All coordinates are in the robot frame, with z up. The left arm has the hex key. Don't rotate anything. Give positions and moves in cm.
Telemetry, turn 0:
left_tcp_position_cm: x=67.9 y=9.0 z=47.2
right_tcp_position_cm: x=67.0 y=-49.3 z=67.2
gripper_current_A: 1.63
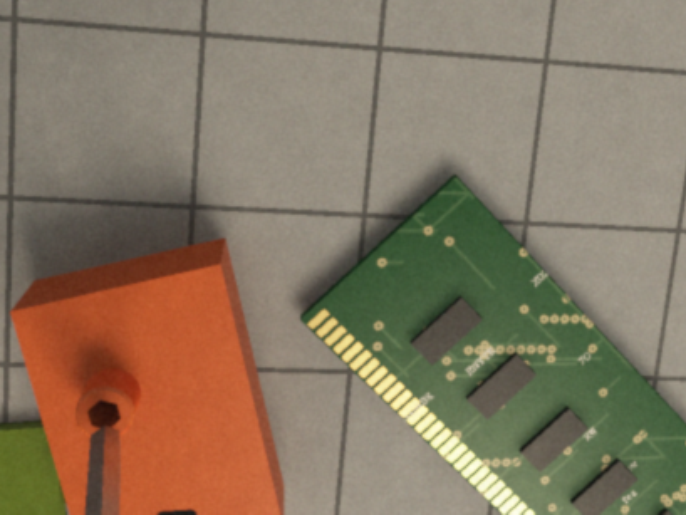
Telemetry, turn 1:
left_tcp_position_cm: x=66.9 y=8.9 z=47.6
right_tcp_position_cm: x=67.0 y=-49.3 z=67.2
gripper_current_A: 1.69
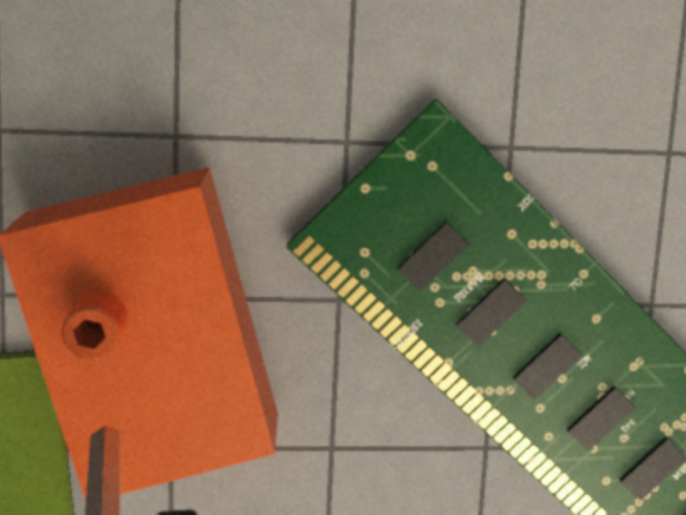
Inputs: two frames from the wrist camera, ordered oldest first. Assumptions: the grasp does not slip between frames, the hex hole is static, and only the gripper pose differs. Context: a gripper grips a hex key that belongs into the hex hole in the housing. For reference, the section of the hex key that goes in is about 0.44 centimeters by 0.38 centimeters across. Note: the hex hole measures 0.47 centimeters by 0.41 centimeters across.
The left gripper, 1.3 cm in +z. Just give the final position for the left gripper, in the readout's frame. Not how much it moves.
x=66.9 y=8.9 z=48.9

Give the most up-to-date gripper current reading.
1.69 A
